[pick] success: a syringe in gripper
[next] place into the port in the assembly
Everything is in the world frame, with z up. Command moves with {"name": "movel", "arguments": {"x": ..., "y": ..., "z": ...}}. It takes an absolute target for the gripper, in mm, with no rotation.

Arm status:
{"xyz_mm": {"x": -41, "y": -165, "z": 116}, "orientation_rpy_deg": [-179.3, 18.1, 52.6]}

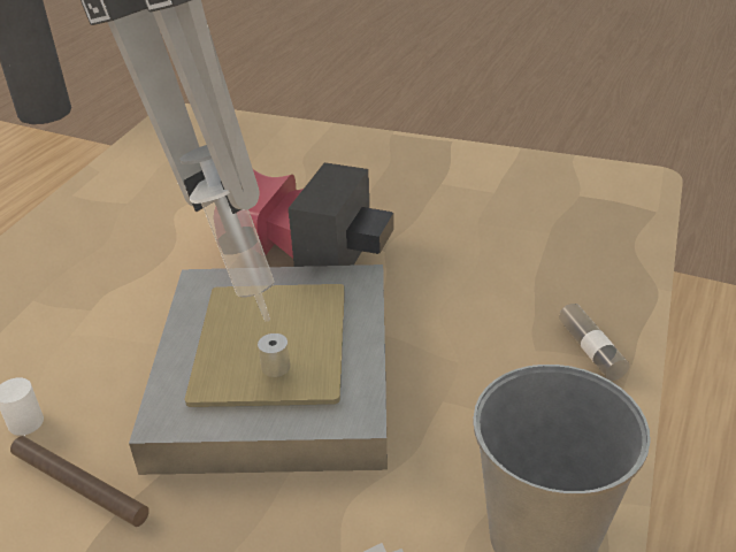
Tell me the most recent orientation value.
[-179.3, 18.1, 52.6]
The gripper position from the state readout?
{"x": -41, "y": -165, "z": 116}
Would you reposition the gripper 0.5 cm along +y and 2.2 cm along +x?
{"name": "movel", "arguments": {"x": -19, "y": -160, "z": 116}}
